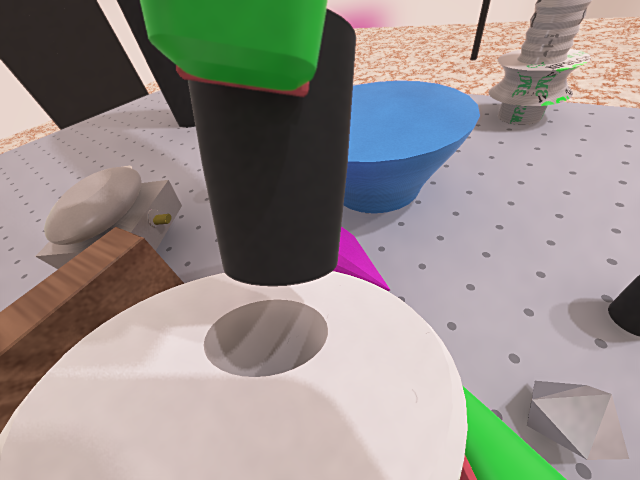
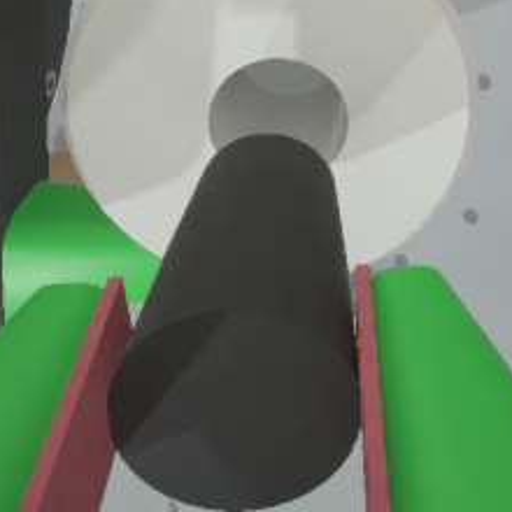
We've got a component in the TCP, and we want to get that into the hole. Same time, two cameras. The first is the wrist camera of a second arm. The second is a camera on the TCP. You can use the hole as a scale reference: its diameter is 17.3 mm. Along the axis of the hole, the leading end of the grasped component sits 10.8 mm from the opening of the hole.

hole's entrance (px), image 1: (268, 330)
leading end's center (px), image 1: (281, 260)
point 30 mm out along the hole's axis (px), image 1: (252, 99)
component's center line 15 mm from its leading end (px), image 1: (276, 139)
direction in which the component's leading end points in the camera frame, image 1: [0.00, 0.95, 0.30]
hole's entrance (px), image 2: (278, 123)
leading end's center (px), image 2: (267, 195)
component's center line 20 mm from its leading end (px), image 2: (244, 357)
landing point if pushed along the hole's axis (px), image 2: (275, 141)
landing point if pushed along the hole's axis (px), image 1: (285, 330)

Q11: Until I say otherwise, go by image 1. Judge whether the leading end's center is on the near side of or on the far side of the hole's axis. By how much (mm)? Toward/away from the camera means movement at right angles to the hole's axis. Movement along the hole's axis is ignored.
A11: near side, 0.6 mm

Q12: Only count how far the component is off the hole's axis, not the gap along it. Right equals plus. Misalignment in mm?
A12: 2.4 mm

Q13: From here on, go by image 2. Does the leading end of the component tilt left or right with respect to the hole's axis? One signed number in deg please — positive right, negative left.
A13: 0
